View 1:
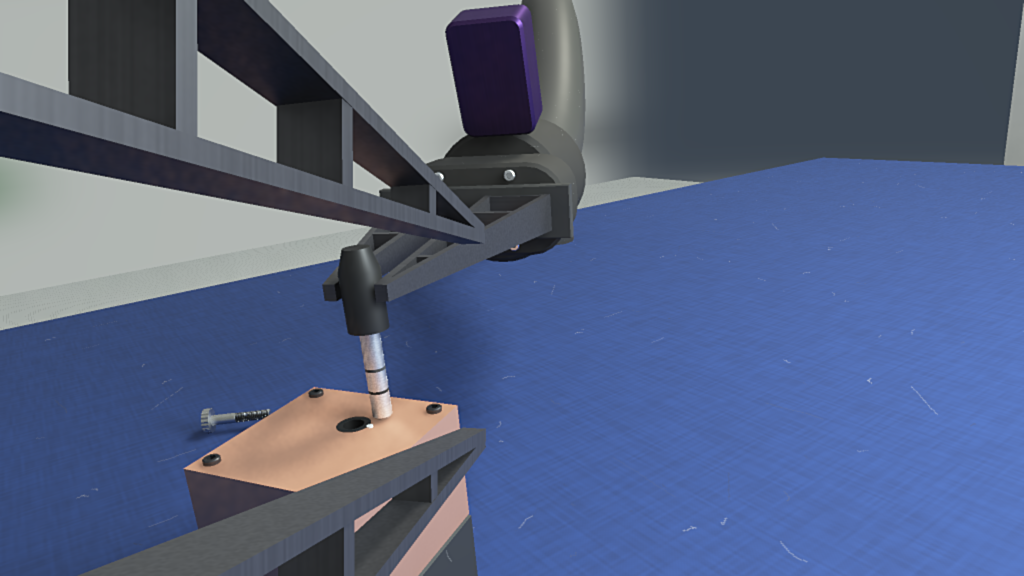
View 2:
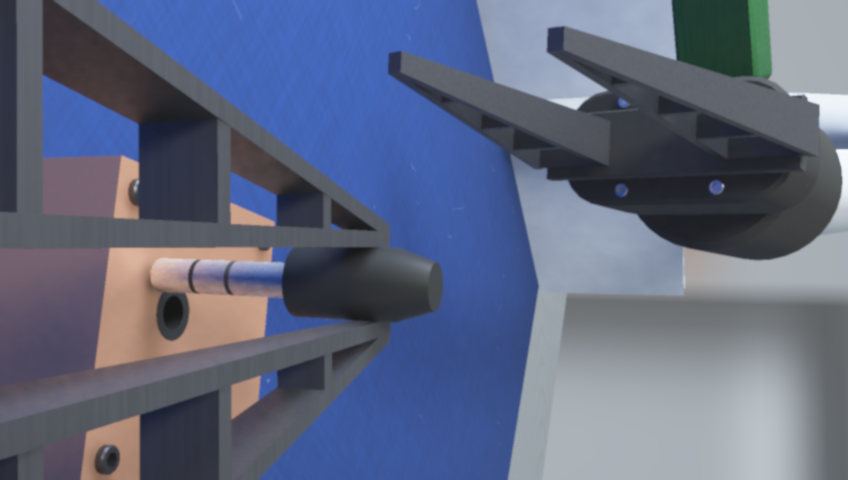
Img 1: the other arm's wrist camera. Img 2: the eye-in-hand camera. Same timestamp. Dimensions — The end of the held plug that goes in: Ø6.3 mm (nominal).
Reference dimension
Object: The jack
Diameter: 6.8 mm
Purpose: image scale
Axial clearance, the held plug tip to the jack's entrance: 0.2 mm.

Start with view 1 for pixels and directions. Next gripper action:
Shift the held plug 9.4 mm to the left and 1.4 mm toward the viewer. Then slide it straight in.

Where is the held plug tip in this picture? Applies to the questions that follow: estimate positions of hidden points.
[383, 416]

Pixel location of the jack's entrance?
[353, 424]

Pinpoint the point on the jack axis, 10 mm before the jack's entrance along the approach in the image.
[349, 395]

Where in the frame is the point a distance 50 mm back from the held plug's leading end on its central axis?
[358, 266]

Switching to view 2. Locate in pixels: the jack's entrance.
[173, 312]

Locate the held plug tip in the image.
[156, 275]

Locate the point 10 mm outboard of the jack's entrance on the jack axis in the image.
[217, 314]

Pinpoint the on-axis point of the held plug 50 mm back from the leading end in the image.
[403, 285]

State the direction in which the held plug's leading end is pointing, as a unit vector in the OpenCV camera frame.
[-0.95, -0.02, 0.32]

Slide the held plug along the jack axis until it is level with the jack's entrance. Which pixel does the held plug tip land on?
[155, 275]

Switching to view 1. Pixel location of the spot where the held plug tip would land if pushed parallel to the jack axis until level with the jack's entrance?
[383, 417]
